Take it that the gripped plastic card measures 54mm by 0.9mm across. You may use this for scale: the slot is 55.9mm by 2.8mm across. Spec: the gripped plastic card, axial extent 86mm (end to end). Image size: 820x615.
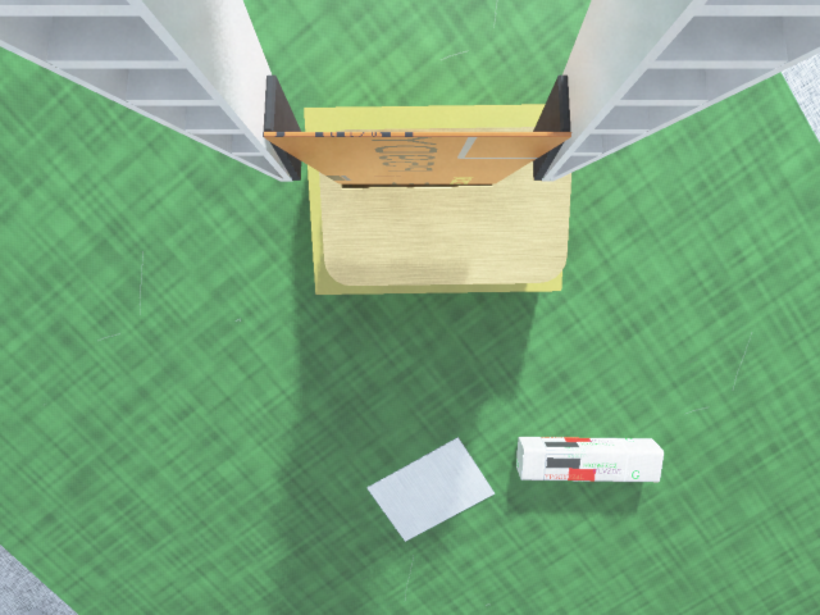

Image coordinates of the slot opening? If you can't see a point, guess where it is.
(416, 183)

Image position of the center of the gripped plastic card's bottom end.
(417, 182)

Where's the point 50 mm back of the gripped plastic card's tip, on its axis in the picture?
(417, 162)

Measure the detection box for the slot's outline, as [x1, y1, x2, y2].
[341, 178, 492, 188]

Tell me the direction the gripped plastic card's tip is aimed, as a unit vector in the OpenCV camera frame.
[0.00, -0.14, 0.99]

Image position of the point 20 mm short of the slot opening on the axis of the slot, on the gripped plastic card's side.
(417, 183)

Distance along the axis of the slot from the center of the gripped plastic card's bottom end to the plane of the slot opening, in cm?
Hard to tell when looking along the axis: probably 0.20 to 2.20 cm. A look from the side would settle it.

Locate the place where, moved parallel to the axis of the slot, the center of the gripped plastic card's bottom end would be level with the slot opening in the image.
(416, 182)

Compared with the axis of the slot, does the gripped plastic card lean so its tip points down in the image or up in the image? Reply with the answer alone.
Down

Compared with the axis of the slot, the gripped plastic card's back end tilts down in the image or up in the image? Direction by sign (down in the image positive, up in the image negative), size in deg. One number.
-5

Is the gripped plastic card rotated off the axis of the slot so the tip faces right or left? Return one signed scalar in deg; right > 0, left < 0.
0

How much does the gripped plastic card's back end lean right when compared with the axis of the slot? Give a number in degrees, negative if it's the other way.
0

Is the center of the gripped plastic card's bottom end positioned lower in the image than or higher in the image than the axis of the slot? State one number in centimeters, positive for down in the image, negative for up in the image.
-0.03
